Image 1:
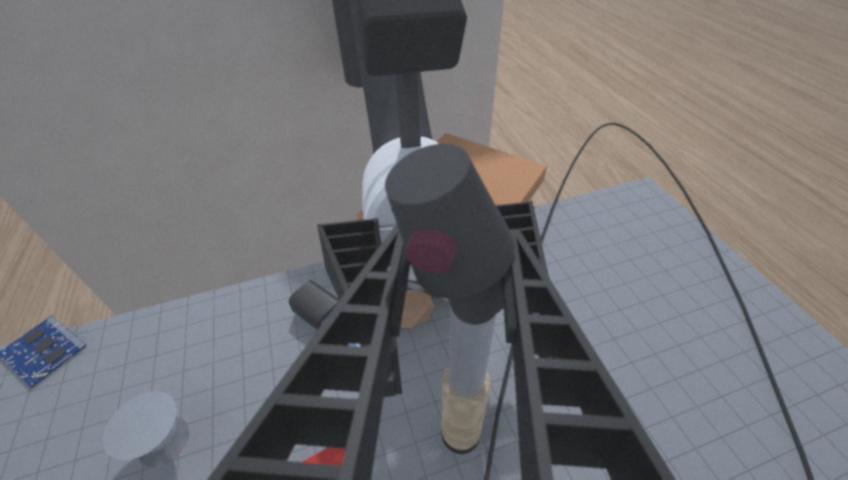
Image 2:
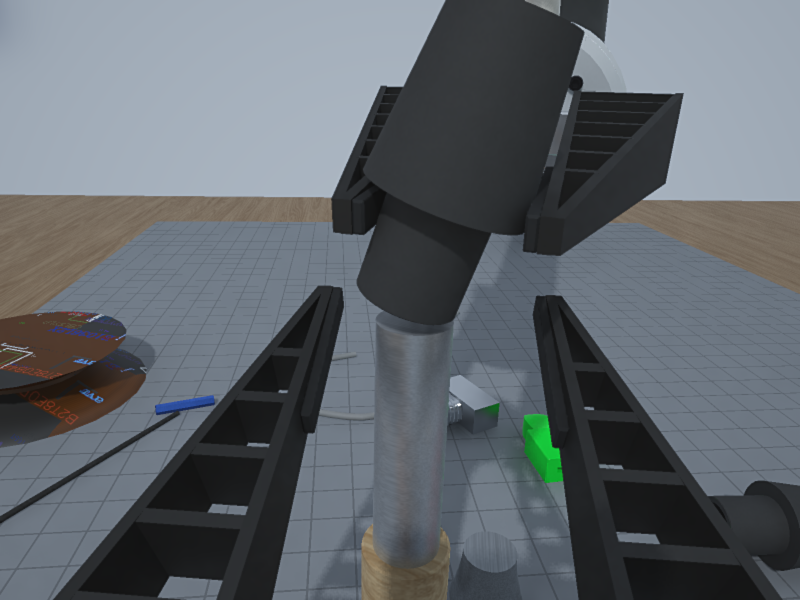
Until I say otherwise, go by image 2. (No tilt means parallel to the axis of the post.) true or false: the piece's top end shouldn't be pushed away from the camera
false
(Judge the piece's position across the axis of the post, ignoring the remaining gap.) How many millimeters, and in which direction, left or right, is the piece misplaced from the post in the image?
2.0 mm, left
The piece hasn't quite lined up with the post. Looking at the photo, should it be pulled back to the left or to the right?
It should be pulled back to the right.
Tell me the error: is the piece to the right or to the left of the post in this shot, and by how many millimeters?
To the left, 2.0 millimeters
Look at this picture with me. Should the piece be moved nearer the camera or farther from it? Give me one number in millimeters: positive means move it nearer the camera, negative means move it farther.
-0.6 mm
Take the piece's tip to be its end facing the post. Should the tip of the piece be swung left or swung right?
It should be swung right.
